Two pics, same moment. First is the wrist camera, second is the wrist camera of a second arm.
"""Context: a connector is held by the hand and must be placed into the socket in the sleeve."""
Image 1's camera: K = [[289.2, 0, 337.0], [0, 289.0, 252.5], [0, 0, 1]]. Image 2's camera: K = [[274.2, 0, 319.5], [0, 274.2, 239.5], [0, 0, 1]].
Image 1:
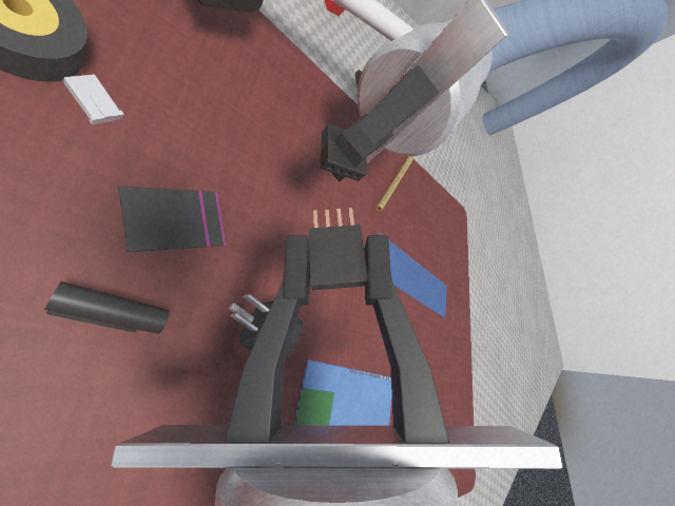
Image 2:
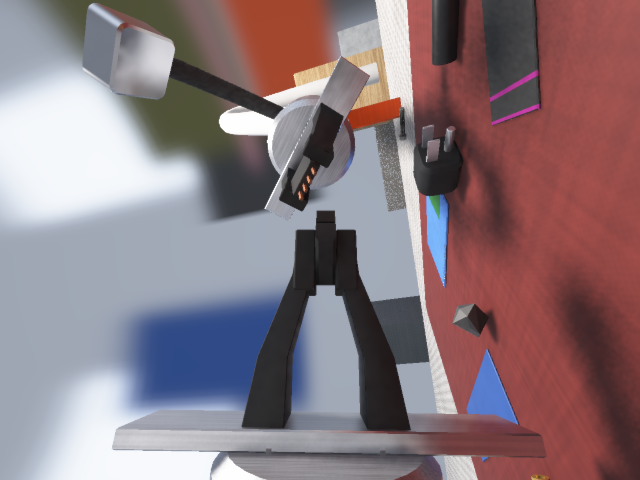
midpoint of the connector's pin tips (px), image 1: [332, 210]
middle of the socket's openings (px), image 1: [344, 171]
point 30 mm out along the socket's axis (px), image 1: [344, 225]
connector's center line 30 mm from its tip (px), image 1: [338, 274]
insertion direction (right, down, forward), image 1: [0.00, -0.95, 0.32]
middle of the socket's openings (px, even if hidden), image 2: [325, 233]
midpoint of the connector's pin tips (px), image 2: [308, 186]
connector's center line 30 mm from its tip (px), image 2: [303, 170]
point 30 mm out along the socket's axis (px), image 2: [325, 205]
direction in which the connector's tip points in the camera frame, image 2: [0.13, 0.50, -0.85]
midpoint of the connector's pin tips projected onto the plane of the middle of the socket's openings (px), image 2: [304, 210]
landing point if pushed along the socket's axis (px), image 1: [333, 154]

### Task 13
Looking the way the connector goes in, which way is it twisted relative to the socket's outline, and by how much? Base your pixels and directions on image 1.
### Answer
Counterclockwise, 30°

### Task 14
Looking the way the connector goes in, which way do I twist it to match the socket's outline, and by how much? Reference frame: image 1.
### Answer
Clockwise, 30°

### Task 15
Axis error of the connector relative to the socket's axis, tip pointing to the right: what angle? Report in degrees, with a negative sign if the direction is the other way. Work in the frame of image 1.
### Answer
-5

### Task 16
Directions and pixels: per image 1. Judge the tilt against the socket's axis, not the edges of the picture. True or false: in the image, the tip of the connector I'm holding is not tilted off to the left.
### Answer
False

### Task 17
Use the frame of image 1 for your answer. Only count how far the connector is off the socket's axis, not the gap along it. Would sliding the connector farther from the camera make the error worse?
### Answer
No

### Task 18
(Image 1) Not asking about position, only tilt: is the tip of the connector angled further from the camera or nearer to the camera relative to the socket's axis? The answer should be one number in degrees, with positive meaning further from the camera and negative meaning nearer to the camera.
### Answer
7

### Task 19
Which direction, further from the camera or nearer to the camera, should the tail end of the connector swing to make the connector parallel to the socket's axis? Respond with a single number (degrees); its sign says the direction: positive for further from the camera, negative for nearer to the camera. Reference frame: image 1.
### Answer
7

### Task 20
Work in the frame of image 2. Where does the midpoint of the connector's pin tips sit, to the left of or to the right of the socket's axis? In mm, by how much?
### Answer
left, 10.2 mm
